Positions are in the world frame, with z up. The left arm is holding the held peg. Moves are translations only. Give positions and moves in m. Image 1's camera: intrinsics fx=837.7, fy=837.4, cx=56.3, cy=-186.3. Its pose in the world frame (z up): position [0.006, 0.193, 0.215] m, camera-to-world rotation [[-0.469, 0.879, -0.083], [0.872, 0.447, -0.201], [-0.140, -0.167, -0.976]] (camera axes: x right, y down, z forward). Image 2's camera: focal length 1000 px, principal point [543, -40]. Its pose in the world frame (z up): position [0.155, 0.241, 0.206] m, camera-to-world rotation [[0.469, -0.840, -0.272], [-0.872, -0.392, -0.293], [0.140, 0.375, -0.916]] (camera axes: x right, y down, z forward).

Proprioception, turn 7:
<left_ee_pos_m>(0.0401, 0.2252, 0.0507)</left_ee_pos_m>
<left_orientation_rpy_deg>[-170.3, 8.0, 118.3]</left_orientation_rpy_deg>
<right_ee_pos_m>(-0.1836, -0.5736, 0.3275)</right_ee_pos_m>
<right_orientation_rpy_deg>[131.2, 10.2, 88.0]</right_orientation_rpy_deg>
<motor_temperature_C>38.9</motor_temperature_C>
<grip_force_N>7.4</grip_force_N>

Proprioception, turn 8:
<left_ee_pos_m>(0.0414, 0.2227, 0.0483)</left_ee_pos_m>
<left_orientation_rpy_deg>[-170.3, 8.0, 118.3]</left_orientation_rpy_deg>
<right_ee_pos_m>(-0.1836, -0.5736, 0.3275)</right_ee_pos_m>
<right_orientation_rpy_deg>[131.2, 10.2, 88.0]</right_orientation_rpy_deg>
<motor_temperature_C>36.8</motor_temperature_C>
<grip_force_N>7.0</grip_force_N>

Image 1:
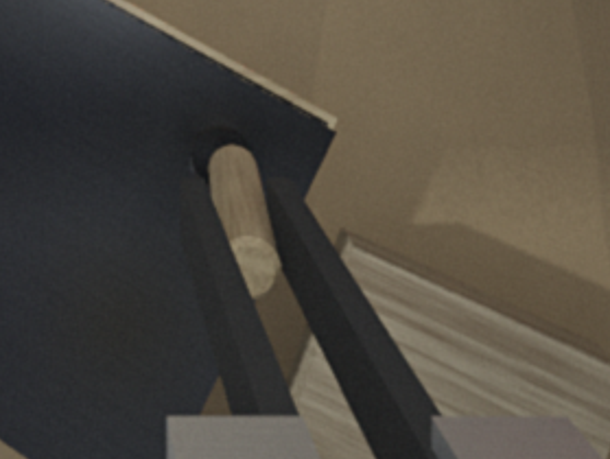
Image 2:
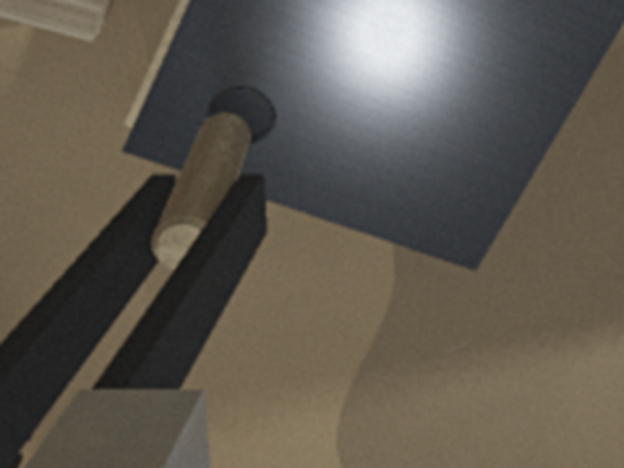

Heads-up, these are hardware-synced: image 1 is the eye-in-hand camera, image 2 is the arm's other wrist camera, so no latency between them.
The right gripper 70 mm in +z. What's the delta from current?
(0.0000, 0.0000, 0.0700)
